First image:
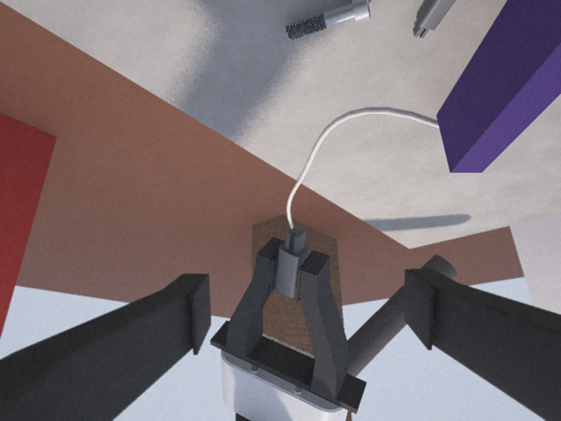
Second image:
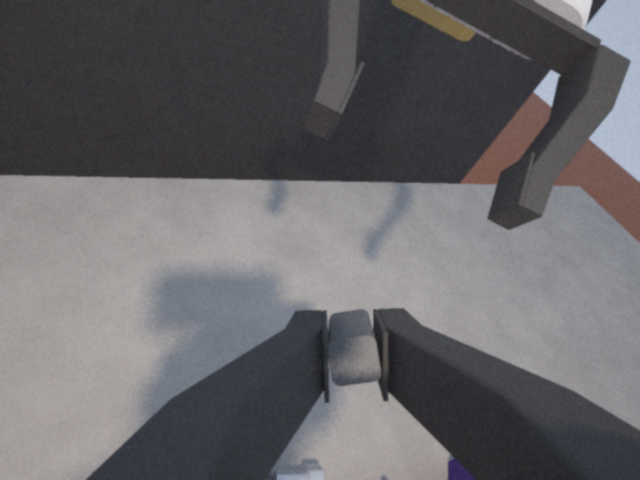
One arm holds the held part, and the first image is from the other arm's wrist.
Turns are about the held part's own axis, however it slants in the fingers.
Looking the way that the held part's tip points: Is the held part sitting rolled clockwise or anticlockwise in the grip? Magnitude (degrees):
anticlockwise, 8.1°

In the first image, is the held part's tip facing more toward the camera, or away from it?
toward

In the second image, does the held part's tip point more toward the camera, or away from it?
away
